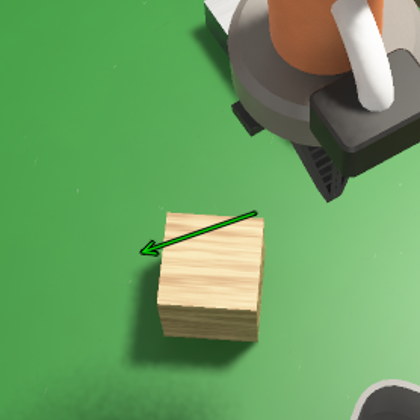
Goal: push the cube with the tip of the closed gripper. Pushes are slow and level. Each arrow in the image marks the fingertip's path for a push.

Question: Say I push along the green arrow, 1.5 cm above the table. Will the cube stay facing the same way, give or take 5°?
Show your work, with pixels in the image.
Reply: The push goes from (254, 213) to (143, 251).
In the image, it goes mostly left.
The center of mass is at (213, 278). Projected to the push's height, it's at (214, 286).
The push's line passes above the center of mass.
Pushing left, above the center of mass, turns it counterclockwise.
Answer: No
